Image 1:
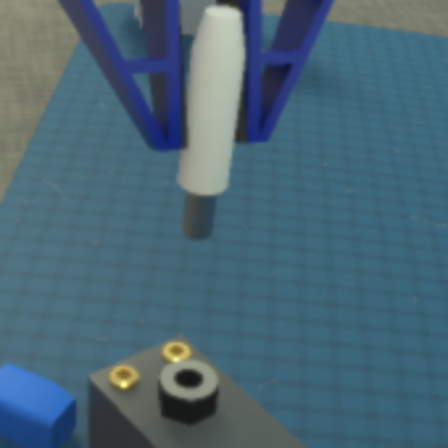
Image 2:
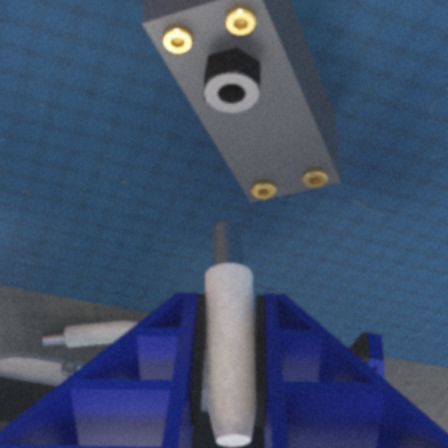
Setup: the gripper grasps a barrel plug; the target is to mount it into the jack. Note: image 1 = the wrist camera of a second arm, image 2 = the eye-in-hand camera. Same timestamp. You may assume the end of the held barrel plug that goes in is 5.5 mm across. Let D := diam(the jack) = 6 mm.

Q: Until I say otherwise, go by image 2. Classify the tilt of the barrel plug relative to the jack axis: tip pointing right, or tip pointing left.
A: Left

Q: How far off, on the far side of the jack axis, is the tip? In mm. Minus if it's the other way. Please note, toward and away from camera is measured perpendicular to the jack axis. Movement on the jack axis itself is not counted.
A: -0.6
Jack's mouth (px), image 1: (188, 378)
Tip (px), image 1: (196, 234)
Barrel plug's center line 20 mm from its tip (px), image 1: (208, 135)
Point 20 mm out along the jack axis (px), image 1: (195, 300)
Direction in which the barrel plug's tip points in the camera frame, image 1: [-0.09, 0.75, 0.65]
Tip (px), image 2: (227, 225)
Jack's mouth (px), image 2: (231, 93)
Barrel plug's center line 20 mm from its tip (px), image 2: (229, 319)
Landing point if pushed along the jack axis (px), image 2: (228, 91)
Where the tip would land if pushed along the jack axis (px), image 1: (185, 377)
